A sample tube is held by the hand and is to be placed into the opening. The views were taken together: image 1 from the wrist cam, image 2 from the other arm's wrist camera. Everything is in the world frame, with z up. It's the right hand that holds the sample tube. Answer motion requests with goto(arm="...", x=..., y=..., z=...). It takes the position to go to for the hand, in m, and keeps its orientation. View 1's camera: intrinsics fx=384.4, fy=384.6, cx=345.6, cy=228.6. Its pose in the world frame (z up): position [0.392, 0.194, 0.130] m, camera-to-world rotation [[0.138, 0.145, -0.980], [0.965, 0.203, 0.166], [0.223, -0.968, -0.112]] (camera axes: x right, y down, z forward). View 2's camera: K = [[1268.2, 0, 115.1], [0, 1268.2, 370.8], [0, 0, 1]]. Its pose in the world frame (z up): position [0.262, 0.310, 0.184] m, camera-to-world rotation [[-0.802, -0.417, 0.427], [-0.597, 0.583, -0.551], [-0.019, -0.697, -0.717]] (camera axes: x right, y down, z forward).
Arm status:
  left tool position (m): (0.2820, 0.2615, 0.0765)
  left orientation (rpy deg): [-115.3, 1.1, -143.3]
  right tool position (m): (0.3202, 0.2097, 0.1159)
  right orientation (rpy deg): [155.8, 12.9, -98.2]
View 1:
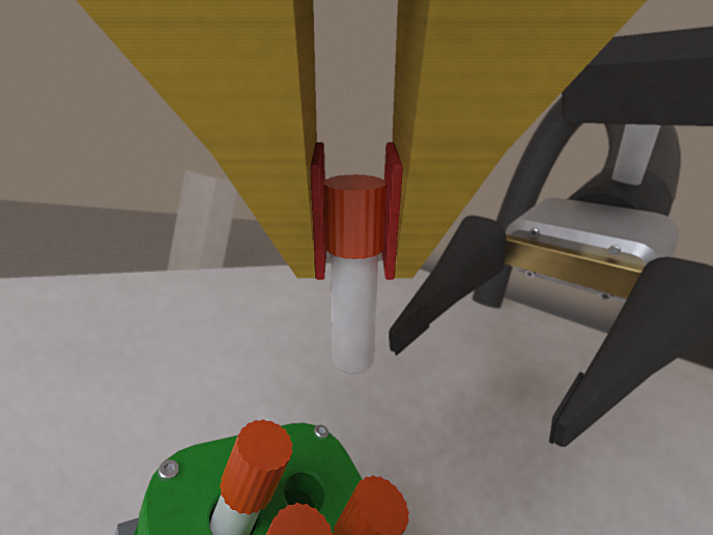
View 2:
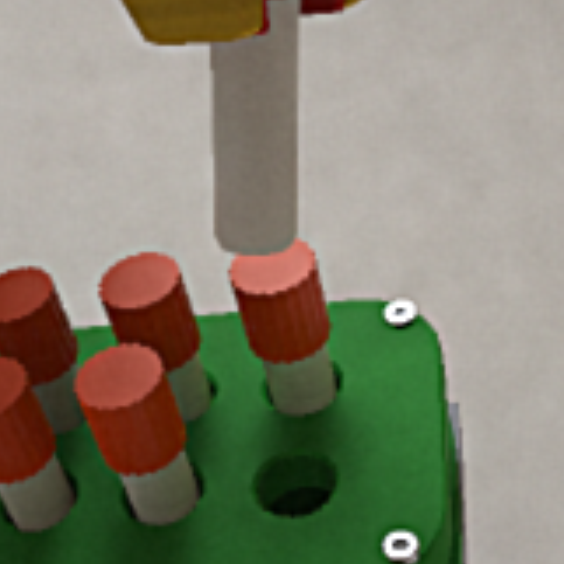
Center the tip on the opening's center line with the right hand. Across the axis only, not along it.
goto(arm="right", x=0.3217, y=0.2124, z=0.1152)
